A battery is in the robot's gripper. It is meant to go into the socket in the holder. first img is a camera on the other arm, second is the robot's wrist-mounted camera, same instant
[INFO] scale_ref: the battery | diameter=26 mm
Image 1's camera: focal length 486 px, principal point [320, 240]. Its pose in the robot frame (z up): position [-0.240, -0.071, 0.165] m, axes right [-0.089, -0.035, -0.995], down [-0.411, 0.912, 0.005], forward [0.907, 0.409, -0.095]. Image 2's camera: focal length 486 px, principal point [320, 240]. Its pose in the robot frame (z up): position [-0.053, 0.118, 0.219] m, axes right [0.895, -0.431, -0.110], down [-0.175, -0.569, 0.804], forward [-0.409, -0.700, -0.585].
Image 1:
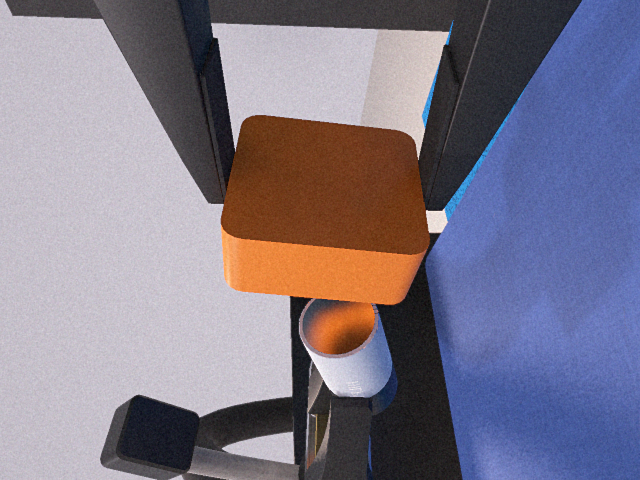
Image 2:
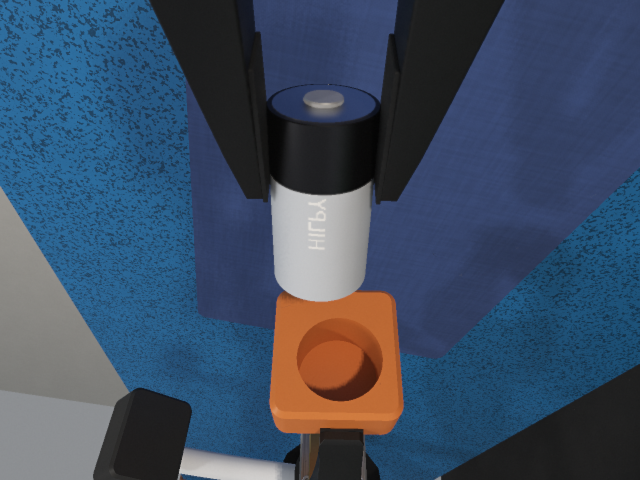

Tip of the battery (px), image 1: [338, 320]
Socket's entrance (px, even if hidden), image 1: [306, 231]
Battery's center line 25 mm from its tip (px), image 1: [352, 355]
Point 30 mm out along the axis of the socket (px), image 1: [297, 292]
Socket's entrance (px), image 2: [339, 357]
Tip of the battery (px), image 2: [319, 271]
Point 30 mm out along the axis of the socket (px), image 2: [344, 319]
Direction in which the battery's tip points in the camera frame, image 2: [-0.02, 0.80, 0.59]
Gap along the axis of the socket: 33.3 mm
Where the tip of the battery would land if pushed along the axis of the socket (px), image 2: [319, 319]
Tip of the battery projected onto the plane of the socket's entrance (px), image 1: [355, 256]
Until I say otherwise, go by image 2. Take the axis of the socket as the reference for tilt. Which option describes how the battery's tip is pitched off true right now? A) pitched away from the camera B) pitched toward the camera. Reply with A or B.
B
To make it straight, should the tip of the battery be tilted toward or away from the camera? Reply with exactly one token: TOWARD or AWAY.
AWAY
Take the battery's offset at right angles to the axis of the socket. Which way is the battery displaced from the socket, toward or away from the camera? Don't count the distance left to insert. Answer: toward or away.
away
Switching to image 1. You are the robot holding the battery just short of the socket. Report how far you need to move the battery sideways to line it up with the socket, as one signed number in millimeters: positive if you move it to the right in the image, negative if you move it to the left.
-14.3 mm
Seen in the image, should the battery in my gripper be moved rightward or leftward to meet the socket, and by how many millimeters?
Leftward, 14.3 mm
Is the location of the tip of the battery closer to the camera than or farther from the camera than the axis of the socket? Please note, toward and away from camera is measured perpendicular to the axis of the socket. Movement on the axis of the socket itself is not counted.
Closer
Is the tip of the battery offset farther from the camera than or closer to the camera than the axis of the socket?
Closer
